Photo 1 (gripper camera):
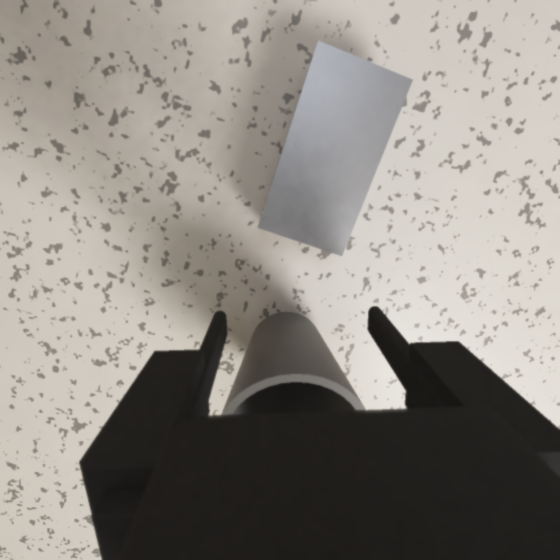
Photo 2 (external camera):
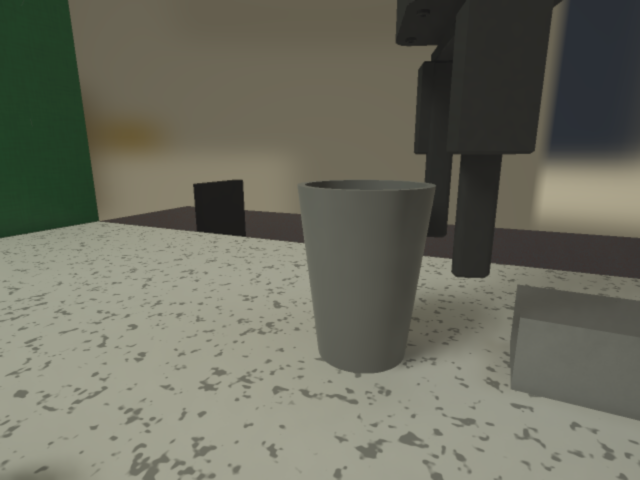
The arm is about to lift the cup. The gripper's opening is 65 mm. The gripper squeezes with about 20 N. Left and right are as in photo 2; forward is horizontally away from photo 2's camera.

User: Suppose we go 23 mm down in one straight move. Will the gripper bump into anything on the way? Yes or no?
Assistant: No
